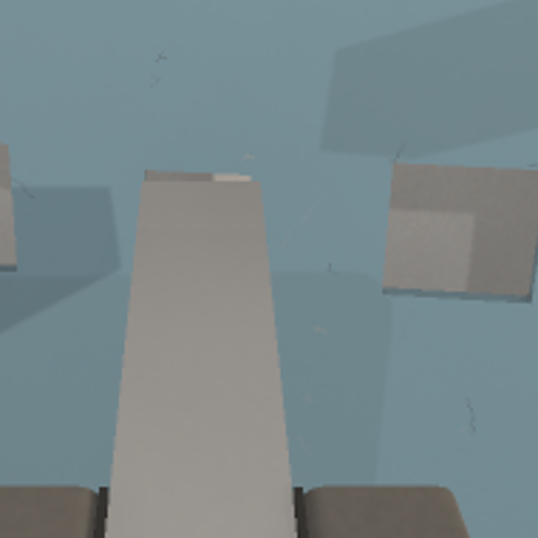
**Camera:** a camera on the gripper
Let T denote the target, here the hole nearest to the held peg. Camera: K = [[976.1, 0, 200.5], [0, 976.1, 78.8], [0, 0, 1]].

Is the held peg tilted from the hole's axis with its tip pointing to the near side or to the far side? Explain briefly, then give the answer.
Tip at [201, 230]
30 mm back along its center line: [201, 476]
If it were straight, that would be at [157, 447]
The difference has a component of 22.4 px to the far side
At about 11.31 px/mm, that's 22.4 / 11.31 = 2.0 mm
Its back end leans asin(2.0 / 30) = 4° that way, so its tip points to the near side
=> near side
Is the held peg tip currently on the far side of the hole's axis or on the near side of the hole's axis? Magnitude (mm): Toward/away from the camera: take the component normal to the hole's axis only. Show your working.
Tip at [201, 230], hole at [196, 220]
Gap along the axis ≈ 15.2 mm
Pushed straight in, it lands at [214, 162]
Its miss has a component of 59.9 px to the near side
Scale that way ≈ 7.82 px/mm
Offset = 59.9 / 7.82 = 7.7 mm
=> 7.7 mm to the near side
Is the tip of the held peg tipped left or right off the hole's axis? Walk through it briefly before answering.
Tip at [201, 230]
30 mm back along its center line: [201, 476]
If it were straight, that would be at [157, 447]
The difference has a component of 48.6 px right
At about 14.4 px/mm, that's 48.6 / 14.4 = 3.4 mm
Its back end leans asin(3.4 / 30) = 7° that way, so its tip points left
=> left
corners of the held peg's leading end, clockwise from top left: [141, 180], [260, 180], [257, 277], [144, 277]
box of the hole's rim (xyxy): [144, 169, 250, 268]
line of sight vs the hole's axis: 30°
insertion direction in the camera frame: [0.10, -0.36, 0.93]
